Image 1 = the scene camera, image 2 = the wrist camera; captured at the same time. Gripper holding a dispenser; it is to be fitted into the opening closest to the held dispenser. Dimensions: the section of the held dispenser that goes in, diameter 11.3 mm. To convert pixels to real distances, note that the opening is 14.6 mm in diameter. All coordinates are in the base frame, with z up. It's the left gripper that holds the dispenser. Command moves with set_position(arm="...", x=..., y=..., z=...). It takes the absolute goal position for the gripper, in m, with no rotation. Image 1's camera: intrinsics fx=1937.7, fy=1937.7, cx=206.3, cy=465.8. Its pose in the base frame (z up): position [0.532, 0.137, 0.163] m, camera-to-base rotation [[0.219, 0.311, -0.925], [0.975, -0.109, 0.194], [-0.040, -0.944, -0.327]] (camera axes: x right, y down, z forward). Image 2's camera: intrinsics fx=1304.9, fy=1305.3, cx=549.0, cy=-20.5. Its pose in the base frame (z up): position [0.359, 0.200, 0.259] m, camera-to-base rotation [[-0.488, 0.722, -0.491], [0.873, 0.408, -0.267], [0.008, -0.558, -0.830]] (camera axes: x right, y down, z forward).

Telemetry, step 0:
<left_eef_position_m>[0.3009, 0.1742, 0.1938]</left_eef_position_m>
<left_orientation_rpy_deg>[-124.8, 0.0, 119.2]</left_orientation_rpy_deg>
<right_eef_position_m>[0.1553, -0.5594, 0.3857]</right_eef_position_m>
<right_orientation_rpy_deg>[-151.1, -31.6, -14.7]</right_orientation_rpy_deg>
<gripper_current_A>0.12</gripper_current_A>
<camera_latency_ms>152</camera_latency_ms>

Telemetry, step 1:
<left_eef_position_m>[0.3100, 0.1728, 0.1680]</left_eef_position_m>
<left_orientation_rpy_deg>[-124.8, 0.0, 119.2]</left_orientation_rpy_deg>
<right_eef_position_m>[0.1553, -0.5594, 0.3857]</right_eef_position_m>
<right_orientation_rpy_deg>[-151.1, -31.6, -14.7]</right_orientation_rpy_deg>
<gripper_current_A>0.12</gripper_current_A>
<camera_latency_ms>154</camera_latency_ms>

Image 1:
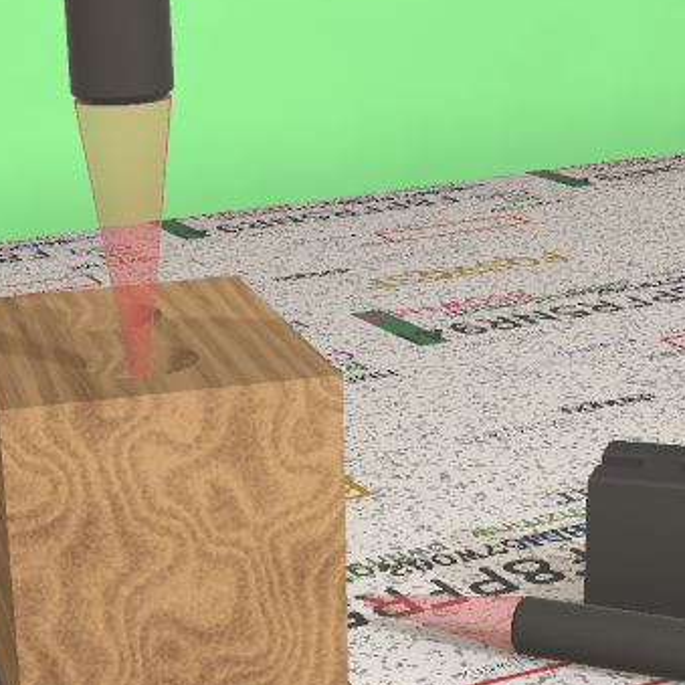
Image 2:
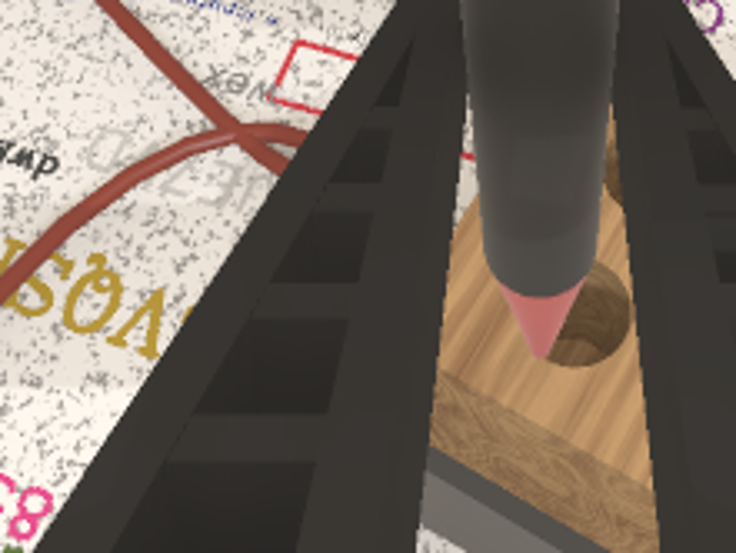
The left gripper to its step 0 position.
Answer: set_position(arm="left", x=0.3009, y=0.1742, z=0.1938)
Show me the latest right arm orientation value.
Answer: [-151.1, -31.6, -14.7]
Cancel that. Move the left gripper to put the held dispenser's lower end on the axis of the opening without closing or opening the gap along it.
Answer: set_position(arm="left", x=0.3034, y=0.1741, z=0.1680)
